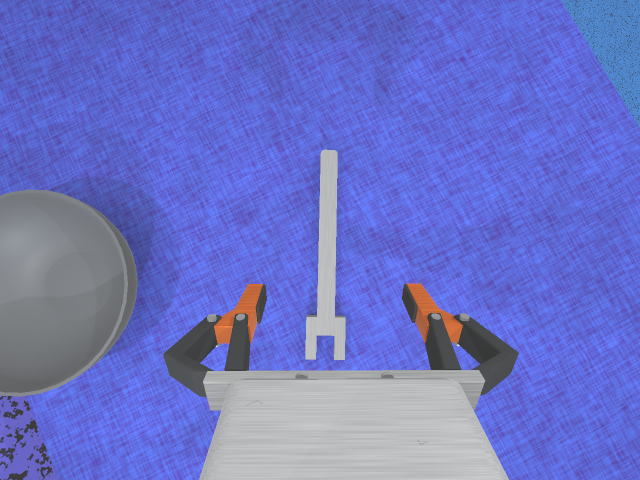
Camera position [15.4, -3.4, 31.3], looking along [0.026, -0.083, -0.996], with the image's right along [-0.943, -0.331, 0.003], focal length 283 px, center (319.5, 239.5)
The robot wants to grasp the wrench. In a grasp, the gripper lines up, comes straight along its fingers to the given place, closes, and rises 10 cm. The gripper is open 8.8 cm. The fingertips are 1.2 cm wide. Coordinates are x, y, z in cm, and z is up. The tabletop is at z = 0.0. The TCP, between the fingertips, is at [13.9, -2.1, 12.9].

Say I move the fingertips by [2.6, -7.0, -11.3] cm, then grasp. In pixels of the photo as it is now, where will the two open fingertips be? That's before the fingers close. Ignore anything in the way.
[286, 210] and [368, 210]

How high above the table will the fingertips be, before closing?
1.5 cm

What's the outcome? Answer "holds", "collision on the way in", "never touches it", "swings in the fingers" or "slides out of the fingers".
never touches it

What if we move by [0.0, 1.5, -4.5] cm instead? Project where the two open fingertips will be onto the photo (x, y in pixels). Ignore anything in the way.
[270, 304] and [380, 303]

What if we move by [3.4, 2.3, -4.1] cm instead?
[226, 299] and [338, 299]

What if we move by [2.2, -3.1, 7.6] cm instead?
[205, 214] and [431, 214]

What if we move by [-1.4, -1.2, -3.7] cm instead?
[297, 278] and [410, 278]

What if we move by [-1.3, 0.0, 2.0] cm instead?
[281, 302] and [434, 302]

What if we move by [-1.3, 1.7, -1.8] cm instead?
[279, 318] and [405, 317]

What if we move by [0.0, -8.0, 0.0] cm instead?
[308, 177] and [439, 177]

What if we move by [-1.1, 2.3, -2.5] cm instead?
[276, 324] and [397, 323]
